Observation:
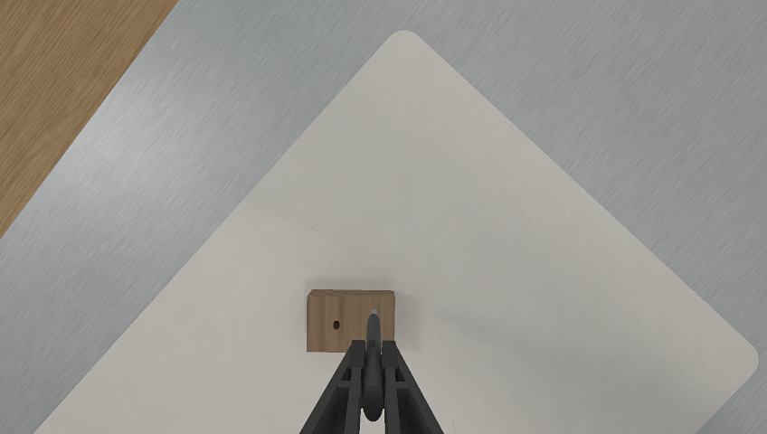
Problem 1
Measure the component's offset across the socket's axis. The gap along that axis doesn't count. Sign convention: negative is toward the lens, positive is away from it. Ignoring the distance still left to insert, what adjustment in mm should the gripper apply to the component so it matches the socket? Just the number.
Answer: 18.1
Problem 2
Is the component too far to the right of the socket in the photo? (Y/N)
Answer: Y
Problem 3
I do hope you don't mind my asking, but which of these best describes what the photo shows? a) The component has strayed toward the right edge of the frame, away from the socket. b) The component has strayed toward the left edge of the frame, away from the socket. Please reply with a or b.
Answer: a
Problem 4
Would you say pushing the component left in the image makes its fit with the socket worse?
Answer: No
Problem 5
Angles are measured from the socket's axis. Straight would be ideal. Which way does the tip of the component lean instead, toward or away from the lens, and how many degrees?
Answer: Toward the lens, 2°
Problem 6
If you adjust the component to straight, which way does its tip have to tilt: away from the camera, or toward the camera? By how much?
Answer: Away from the camera, 2 degrees
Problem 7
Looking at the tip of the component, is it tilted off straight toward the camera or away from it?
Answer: Toward
